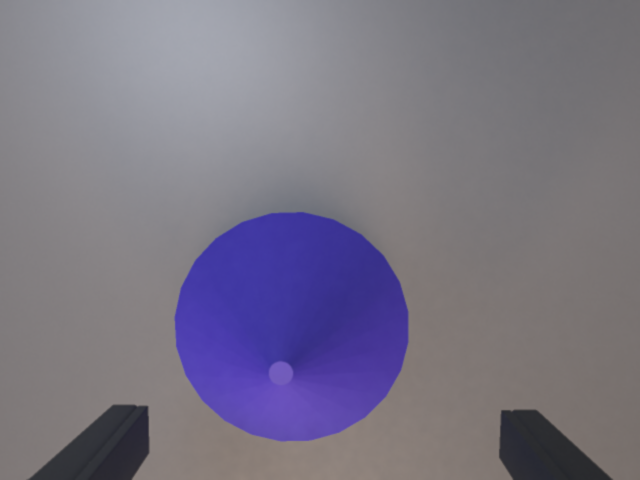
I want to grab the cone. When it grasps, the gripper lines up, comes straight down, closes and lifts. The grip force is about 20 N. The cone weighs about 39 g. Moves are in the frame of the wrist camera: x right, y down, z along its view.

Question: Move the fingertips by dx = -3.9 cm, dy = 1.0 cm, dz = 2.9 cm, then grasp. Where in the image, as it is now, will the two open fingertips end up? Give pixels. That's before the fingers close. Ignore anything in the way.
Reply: (39, 426) and (316, 430)

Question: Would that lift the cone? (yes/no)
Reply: no
